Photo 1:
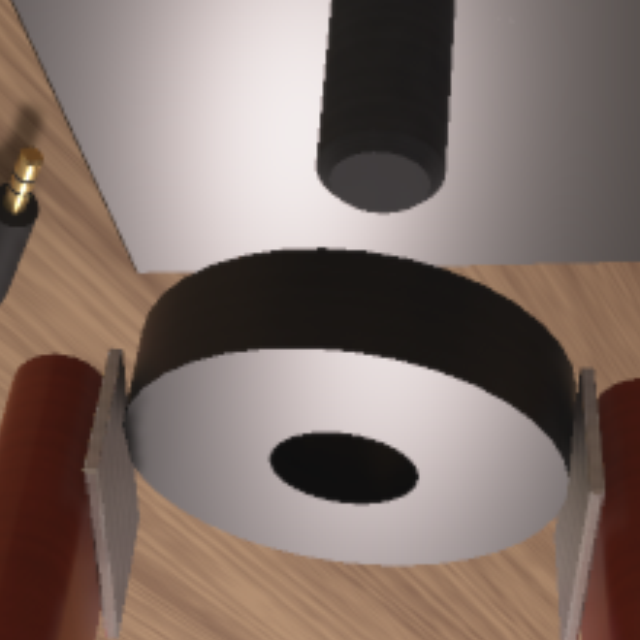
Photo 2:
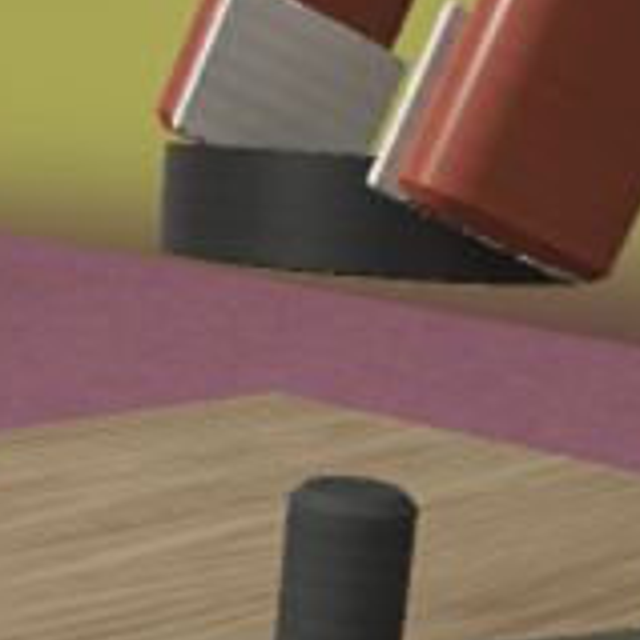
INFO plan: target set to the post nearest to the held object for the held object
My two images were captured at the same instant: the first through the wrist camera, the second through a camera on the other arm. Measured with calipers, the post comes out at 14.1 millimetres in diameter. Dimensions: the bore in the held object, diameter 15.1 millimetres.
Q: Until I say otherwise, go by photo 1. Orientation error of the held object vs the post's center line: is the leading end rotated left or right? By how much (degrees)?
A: Right, 3.5°
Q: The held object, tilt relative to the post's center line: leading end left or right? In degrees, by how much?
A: Right, 3.5°
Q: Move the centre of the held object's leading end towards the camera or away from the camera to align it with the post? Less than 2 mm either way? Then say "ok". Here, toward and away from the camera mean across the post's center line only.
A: ok
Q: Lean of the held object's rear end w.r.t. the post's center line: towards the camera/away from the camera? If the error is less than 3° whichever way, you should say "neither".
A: neither
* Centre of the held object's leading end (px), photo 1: (357, 375)
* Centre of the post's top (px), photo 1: (379, 183)
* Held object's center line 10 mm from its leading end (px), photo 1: (345, 461)
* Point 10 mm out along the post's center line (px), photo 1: (373, 262)
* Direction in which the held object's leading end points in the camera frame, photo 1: [0.13, -0.91, 0.40]
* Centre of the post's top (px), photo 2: (354, 487)
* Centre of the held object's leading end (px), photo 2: (372, 265)
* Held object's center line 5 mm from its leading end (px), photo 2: (376, 216)
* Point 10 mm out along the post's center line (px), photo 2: (364, 395)
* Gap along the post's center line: 23.6 mm
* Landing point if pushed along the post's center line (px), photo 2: (348, 485)
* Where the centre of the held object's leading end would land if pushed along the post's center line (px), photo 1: (372, 185)
